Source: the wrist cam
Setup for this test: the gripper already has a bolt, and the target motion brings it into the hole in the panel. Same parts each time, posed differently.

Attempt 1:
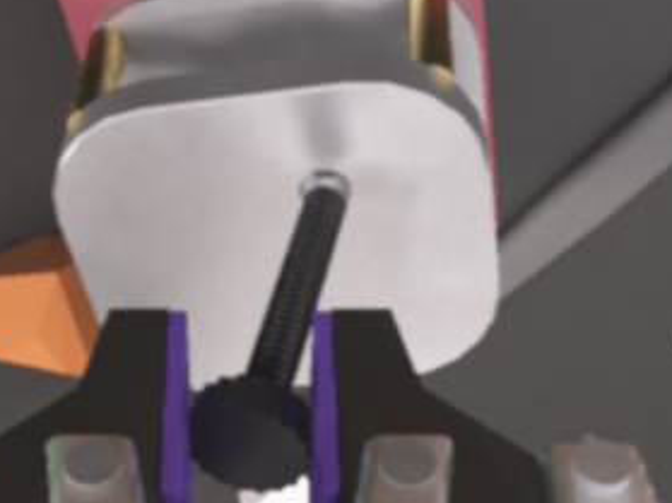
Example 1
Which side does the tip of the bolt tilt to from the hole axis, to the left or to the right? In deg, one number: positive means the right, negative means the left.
+10.0

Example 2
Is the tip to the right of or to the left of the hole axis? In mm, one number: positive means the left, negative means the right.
0

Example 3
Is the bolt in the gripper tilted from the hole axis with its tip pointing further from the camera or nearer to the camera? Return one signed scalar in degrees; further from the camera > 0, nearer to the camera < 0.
+0.9

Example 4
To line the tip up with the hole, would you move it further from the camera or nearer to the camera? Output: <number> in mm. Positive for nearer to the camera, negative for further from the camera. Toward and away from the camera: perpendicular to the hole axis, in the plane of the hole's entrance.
-2
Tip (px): (326, 202)
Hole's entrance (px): (325, 190)
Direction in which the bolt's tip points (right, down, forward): [0.24, -0.72, 0.65]

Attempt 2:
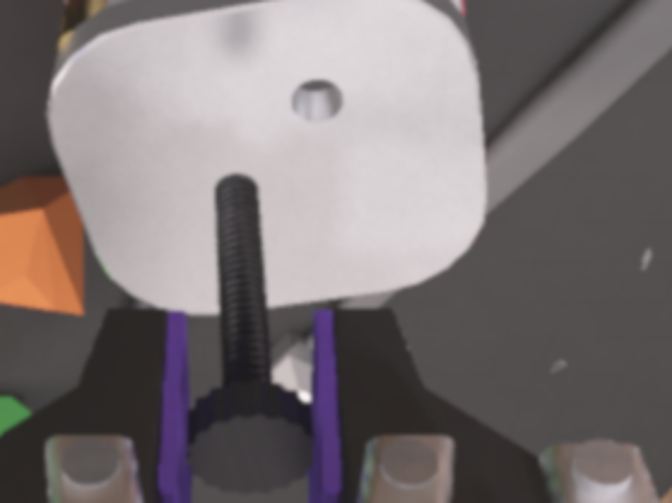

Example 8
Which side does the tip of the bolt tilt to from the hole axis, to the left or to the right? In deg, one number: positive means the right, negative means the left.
-2.6

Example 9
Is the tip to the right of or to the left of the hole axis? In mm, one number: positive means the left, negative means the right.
+9

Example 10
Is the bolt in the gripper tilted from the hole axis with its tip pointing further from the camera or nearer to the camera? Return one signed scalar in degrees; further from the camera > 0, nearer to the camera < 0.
-1.1

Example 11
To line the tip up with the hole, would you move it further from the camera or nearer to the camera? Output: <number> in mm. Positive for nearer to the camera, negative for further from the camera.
+1
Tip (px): (236, 189)
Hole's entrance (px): (317, 100)
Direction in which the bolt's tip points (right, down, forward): [-0.05, -0.77, 0.63]

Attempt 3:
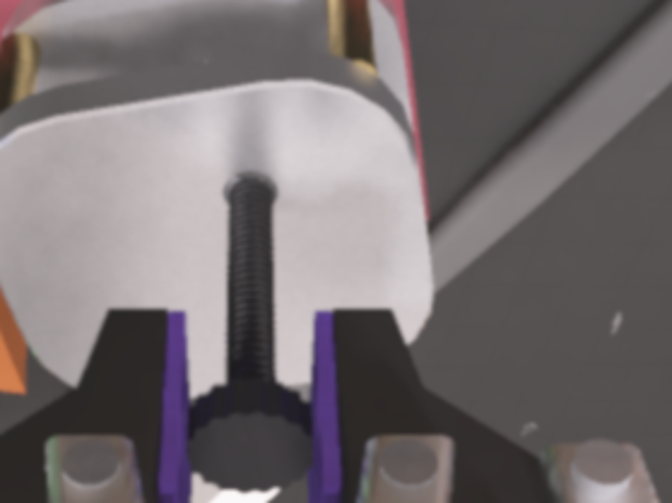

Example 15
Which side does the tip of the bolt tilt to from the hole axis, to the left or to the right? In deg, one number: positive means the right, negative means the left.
0.0

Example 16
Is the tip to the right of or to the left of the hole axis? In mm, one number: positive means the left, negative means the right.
0

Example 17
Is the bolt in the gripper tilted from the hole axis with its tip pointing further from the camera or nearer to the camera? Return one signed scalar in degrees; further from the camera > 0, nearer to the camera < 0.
0.0

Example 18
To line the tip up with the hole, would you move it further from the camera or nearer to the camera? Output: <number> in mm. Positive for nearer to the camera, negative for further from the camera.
0
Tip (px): (250, 193)
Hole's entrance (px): (250, 193)
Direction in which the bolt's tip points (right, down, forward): [0.00, -0.76, 0.65]

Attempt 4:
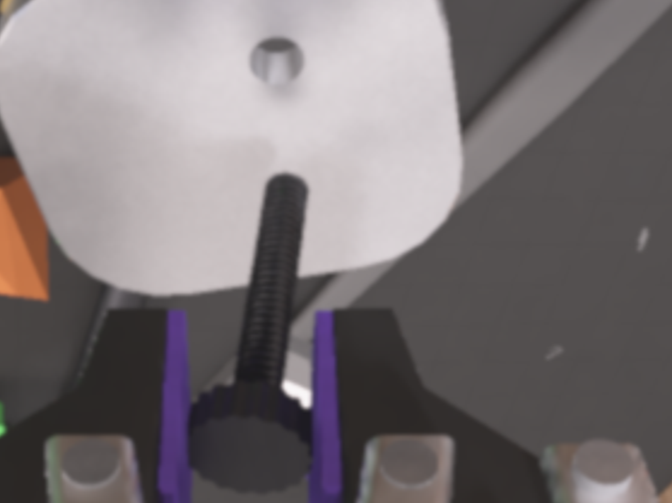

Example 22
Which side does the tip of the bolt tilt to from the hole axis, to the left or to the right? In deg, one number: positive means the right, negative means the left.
+6.9

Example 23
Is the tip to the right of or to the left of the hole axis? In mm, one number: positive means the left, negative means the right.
-1

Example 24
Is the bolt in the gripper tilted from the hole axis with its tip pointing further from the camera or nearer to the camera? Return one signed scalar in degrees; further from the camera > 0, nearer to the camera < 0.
-1.4

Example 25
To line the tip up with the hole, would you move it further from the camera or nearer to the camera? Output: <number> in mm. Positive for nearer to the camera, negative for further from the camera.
+10
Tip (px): (287, 188)
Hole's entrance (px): (276, 61)
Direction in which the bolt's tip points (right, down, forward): [0.12, -0.77, 0.62]

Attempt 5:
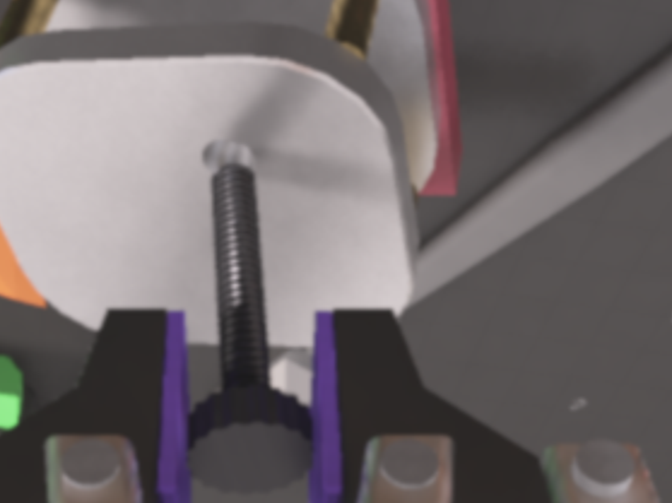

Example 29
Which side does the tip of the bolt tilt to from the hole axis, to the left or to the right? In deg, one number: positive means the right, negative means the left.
-14.0

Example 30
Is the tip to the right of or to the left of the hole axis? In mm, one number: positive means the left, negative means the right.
-1

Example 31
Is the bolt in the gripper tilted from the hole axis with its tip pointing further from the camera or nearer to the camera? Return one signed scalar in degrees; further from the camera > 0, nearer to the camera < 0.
+3.8

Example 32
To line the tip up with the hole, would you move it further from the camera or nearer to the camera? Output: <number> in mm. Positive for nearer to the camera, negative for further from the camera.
-1
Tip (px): (233, 178)
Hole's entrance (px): (228, 160)
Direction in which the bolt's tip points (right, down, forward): [-0.05, -0.81, 0.59]

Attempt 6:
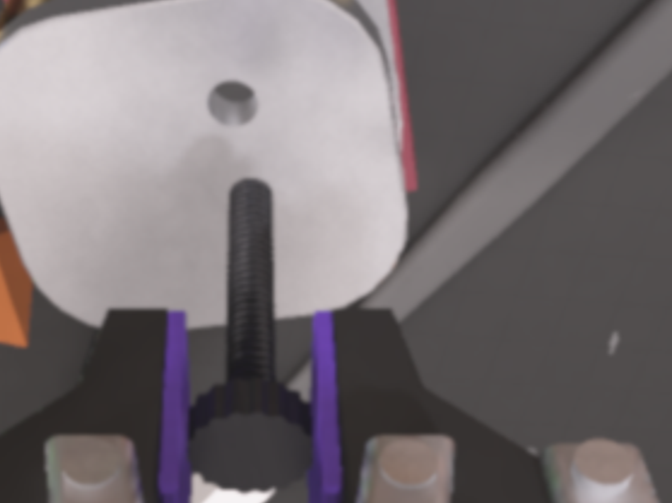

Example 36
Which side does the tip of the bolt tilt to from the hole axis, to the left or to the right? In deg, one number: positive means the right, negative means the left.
-4.2

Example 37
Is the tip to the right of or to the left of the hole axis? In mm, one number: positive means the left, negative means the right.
-3

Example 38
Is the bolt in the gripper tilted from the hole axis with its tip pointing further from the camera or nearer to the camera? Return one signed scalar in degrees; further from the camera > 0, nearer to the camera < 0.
-7.0

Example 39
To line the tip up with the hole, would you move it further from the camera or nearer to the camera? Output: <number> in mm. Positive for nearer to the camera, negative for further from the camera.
+2
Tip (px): (250, 193)
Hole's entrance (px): (232, 103)
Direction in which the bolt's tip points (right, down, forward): [0.00, -0.76, 0.65]

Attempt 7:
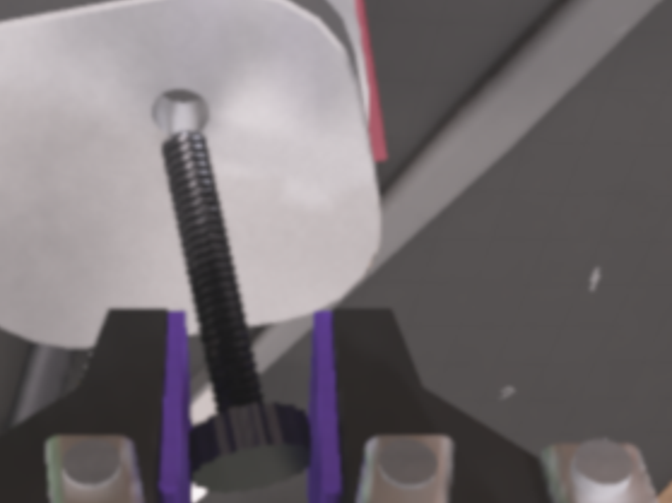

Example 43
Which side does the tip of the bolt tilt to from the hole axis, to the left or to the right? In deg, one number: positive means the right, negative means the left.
-12.9

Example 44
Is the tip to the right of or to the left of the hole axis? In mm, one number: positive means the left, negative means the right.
0

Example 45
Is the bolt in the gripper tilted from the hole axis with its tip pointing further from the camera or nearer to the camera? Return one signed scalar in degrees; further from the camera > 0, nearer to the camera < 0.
-17.3

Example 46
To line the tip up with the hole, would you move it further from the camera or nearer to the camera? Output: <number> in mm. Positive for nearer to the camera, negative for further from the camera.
+2
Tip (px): (183, 143)
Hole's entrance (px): (180, 113)
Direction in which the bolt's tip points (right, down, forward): [-0.20, -0.91, 0.38]

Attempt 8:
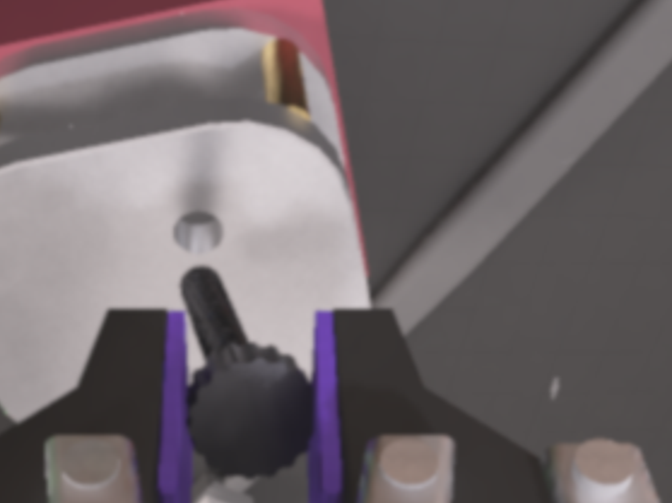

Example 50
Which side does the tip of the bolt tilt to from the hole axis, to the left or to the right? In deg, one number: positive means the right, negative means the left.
-7.0

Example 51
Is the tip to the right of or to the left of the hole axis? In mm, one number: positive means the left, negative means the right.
0

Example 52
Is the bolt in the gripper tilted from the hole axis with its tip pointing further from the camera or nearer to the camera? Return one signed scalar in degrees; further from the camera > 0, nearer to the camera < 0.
+17.5

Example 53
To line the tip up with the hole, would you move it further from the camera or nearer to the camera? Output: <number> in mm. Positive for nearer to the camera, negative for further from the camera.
+2
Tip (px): (200, 284)
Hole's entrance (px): (198, 232)
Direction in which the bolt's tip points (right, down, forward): [-0.17, -0.41, 0.89]
